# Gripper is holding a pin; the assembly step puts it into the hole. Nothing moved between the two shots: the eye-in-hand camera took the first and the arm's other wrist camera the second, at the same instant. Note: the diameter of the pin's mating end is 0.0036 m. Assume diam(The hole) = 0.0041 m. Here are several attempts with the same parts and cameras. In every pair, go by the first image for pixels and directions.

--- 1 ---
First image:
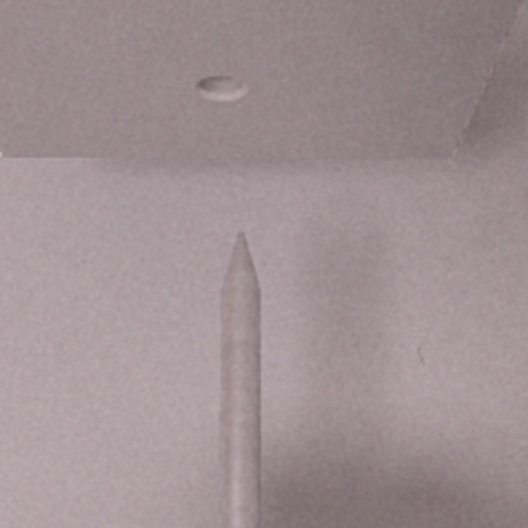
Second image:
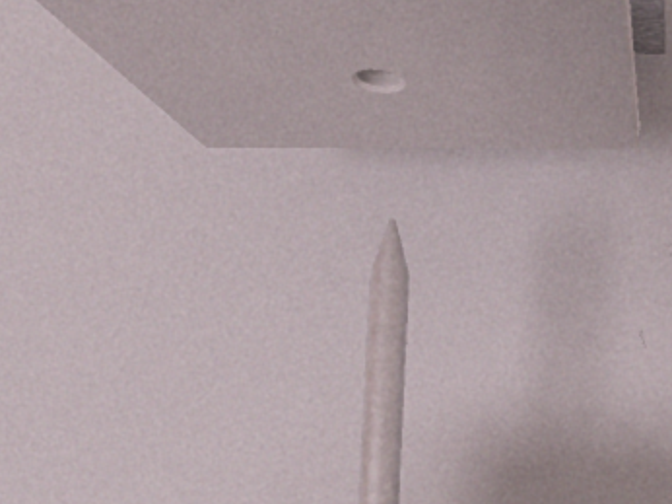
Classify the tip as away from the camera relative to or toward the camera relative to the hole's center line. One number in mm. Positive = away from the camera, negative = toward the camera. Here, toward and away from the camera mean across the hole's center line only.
0

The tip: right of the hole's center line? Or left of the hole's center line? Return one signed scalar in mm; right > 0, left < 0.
2

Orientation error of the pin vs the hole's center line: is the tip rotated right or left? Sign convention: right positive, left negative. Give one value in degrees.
0
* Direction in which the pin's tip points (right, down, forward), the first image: [0.00, -0.99, 0.17]

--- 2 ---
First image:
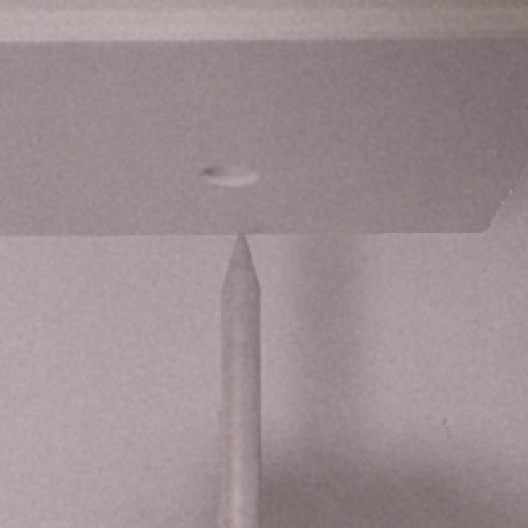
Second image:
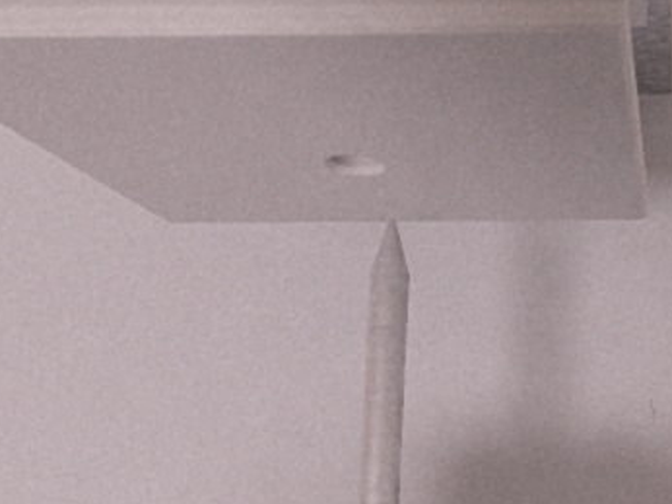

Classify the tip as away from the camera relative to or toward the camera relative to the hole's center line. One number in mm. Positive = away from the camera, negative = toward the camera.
9

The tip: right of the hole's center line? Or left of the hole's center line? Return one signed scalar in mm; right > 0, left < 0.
1

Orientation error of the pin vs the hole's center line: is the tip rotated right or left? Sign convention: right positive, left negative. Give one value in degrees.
1
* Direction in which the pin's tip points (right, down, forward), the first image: [0.00, -0.99, 0.17]

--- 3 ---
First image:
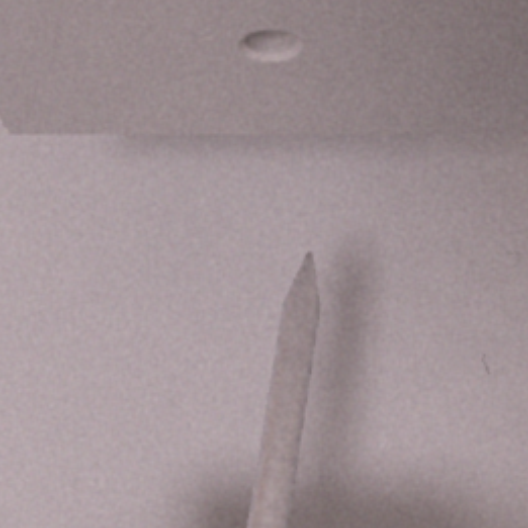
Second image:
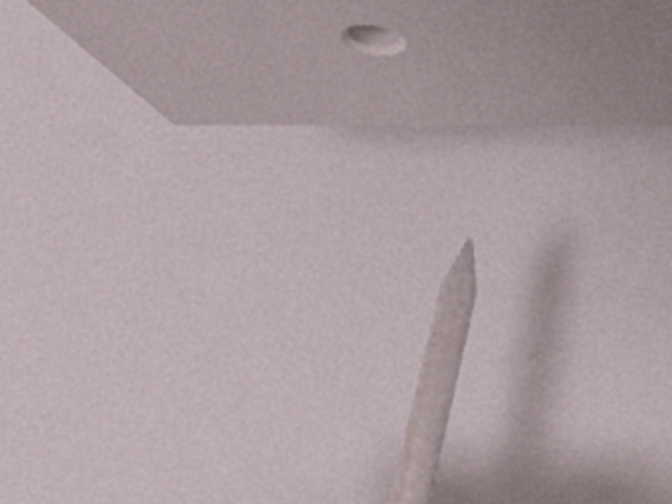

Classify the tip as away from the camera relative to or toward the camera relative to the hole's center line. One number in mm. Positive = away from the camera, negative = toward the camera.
21

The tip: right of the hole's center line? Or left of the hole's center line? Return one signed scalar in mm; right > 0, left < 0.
3

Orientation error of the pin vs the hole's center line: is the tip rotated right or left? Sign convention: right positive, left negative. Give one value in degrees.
8
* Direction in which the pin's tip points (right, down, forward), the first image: [0.15, -0.95, 0.29]

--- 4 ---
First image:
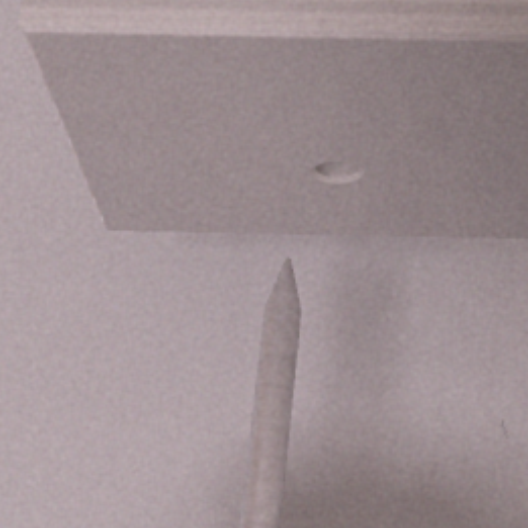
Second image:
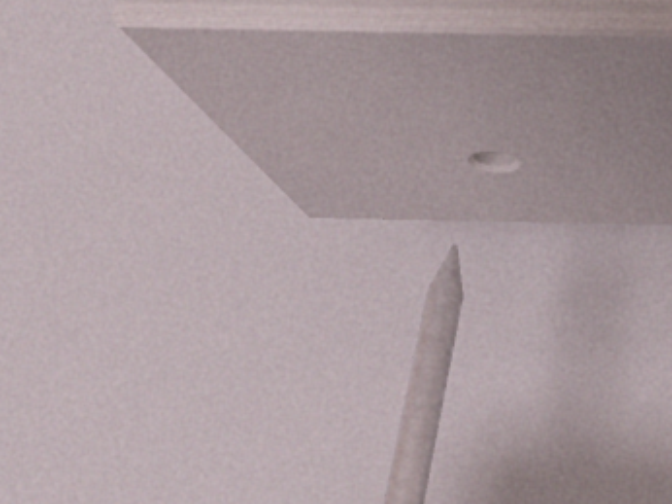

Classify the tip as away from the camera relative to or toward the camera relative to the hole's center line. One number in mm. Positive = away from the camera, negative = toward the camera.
5

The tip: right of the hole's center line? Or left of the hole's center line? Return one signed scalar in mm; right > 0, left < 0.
-5

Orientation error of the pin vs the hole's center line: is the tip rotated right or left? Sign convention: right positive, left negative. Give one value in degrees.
4
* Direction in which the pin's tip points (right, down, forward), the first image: [0.10, -0.93, 0.35]

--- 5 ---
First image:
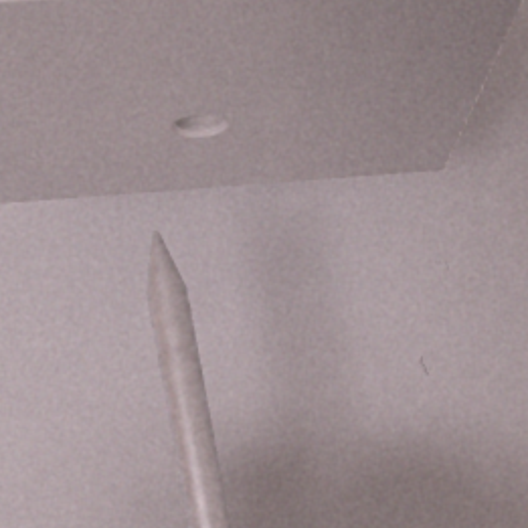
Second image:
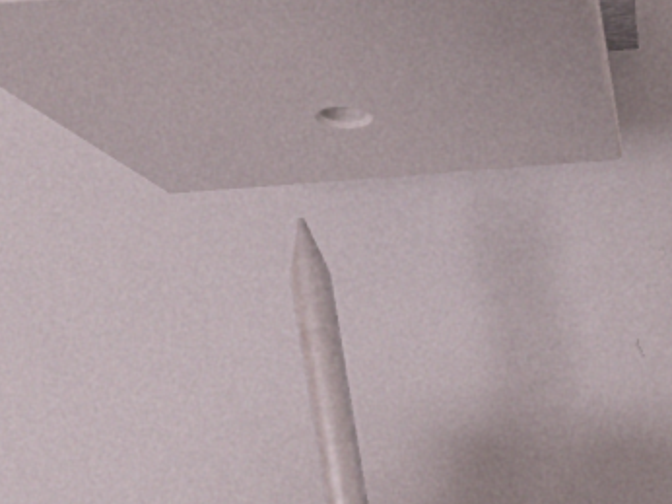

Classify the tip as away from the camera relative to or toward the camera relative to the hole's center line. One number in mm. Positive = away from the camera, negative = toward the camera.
1

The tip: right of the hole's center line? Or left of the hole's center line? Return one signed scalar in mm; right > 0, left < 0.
-4

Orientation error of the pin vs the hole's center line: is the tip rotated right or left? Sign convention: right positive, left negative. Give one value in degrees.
-6
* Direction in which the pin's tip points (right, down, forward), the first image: [-0.19, -0.98, 0.08]
